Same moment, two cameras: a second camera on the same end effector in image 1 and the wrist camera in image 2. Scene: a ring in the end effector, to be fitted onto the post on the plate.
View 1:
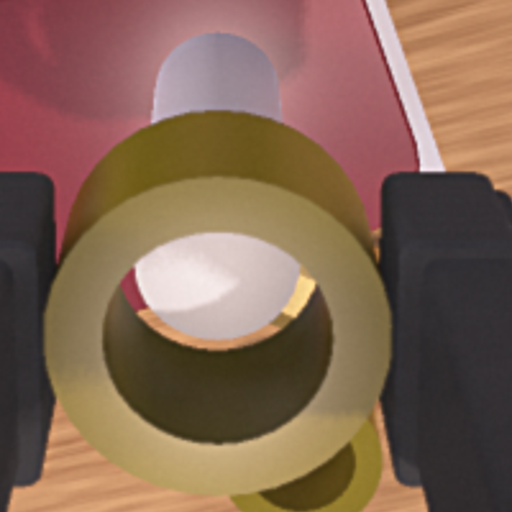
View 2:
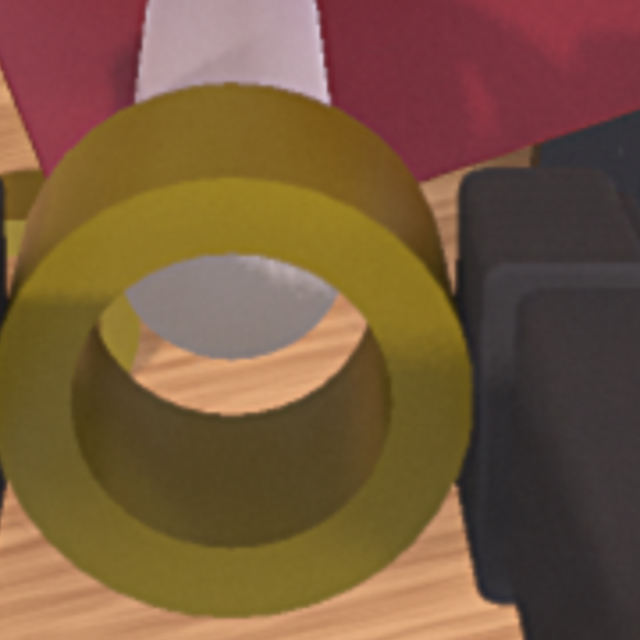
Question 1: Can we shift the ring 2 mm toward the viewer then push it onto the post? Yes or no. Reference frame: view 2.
Yes. It's already straight, so go ahead.
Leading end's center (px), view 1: (217, 255)
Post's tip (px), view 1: (217, 264)
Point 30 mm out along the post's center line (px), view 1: (217, 419)
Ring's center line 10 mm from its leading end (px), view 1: (217, 300)
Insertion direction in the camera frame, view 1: [0.00, -0.22, 0.98]
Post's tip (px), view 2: (231, 254)
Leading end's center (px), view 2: (231, 283)
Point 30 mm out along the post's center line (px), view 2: (231, 462)
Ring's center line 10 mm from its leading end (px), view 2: (231, 346)
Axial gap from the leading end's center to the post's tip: 1 mm
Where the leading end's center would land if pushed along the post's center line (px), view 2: (231, 275)
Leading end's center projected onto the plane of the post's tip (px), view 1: (217, 249)
